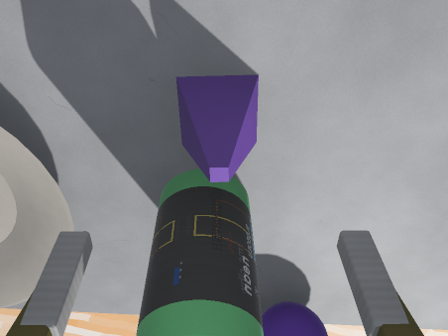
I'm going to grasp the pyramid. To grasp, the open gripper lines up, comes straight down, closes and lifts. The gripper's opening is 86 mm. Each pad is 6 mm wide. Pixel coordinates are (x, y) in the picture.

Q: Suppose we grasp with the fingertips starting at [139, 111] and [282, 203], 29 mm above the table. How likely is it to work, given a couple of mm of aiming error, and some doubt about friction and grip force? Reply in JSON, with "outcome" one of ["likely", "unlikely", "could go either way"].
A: {"outcome": "unlikely"}
